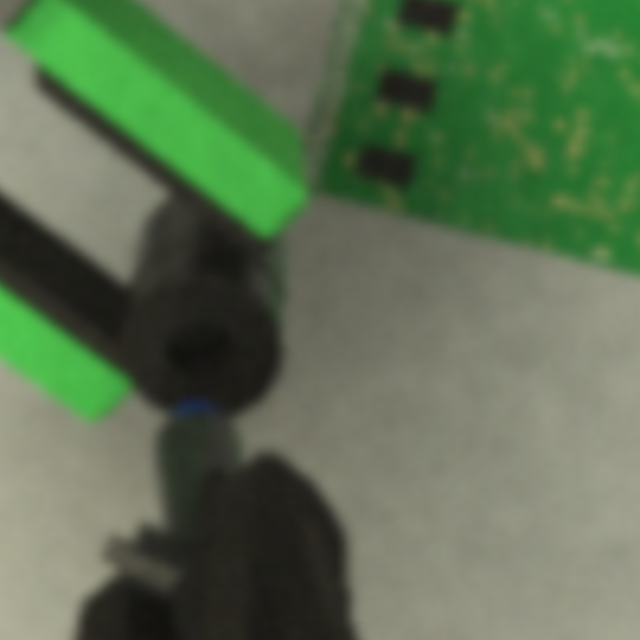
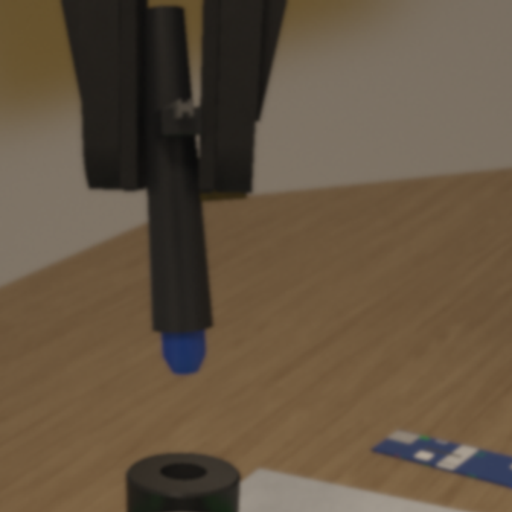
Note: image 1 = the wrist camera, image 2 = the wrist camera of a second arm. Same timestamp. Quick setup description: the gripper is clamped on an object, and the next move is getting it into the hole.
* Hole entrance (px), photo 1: (200, 351)
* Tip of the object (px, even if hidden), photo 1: (195, 422)
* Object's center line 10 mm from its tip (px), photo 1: (199, 473)
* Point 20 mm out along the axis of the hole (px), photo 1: (189, 453)
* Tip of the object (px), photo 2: (185, 371)
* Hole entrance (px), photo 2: (183, 471)
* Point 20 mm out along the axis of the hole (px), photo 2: (186, 323)
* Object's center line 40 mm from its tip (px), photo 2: (163, 24)
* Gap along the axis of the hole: 13.7 mm
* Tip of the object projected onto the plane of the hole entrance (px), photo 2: (183, 470)
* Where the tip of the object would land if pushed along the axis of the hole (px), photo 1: (203, 354)

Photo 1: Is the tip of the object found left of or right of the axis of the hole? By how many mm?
Right, 0.2 mm

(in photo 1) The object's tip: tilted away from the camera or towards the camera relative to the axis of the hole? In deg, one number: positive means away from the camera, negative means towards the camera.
3

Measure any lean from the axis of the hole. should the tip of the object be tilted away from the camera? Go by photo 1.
no

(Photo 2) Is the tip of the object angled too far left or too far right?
Too far right
